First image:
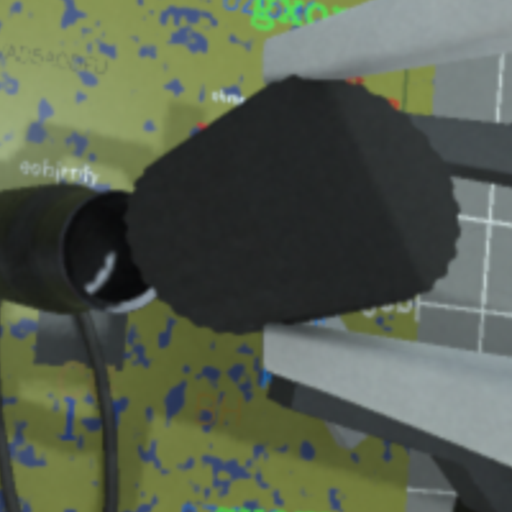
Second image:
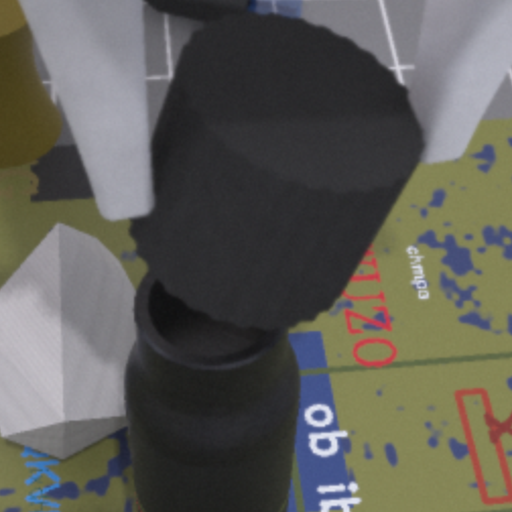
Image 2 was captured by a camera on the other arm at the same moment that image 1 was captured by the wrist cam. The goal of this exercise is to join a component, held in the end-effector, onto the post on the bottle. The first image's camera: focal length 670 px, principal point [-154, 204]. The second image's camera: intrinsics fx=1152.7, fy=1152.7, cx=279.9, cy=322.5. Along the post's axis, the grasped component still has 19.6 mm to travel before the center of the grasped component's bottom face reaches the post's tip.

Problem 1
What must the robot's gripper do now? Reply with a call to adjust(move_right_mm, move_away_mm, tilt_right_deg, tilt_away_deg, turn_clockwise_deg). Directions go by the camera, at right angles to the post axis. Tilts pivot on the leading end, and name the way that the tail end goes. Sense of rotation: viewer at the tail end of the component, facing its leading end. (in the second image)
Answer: adjust(-3.8, 4.0, -17, -4, 0)
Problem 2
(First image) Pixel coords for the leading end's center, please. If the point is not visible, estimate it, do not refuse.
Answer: [215, 238]
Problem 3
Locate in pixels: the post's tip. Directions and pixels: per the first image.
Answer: [118, 251]
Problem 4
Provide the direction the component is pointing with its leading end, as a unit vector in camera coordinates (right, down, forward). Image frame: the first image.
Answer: [-0.15, 0.33, 0.93]
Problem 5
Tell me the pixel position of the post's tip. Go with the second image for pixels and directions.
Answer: [212, 302]
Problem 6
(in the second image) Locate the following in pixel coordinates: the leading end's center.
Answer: [240, 238]
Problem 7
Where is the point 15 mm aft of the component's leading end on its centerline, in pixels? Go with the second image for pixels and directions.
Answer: [278, 156]
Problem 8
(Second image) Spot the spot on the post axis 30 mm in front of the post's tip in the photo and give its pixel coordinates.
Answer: [212, 159]
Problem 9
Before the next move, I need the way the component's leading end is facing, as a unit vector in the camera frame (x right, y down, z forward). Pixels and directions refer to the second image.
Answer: [-0.33, 0.61, 0.72]
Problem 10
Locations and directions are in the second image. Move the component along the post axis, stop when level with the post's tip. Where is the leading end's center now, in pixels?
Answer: [238, 325]
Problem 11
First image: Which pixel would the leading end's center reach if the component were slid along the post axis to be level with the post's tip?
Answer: [142, 236]
